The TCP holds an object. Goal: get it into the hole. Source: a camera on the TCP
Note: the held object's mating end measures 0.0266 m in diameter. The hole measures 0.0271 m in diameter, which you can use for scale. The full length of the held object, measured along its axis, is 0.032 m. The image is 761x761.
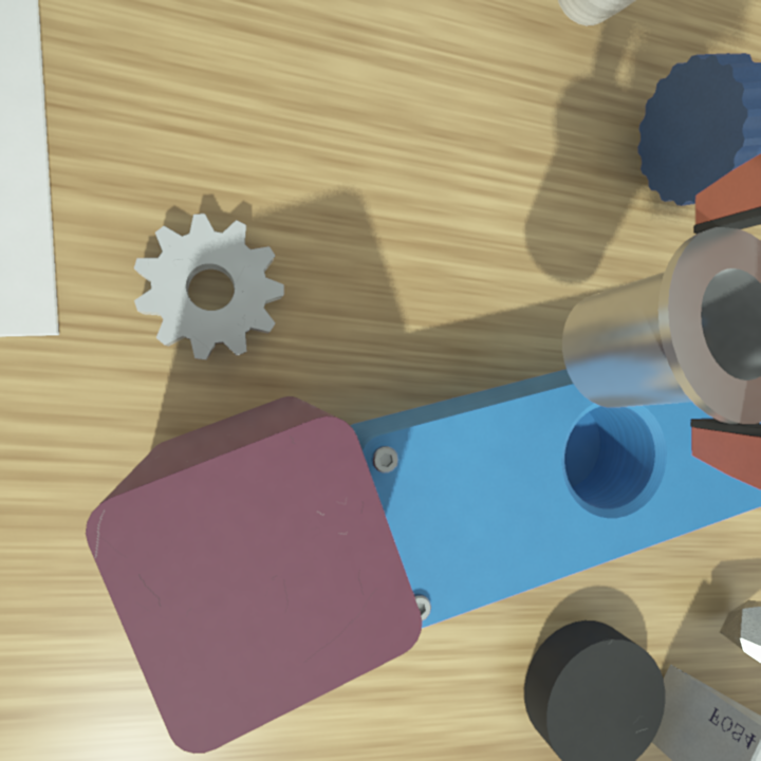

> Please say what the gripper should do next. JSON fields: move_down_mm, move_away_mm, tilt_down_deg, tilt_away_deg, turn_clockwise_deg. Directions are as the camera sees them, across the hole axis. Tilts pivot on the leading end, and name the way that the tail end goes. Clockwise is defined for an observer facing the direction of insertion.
{"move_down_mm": 25.8, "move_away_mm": 13.0, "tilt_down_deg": 8, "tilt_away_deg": -7, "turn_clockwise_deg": 0}
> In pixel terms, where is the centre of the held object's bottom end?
(608, 350)
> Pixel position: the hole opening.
(615, 458)
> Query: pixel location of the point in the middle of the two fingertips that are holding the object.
(703, 327)
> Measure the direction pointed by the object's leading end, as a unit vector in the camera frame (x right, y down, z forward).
[-0.38, 0.10, 0.92]
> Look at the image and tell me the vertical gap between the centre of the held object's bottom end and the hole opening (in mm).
10.2 mm
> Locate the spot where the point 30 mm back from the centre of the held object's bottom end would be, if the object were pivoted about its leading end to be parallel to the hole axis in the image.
(714, 345)
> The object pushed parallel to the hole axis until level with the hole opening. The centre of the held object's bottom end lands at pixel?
(581, 351)
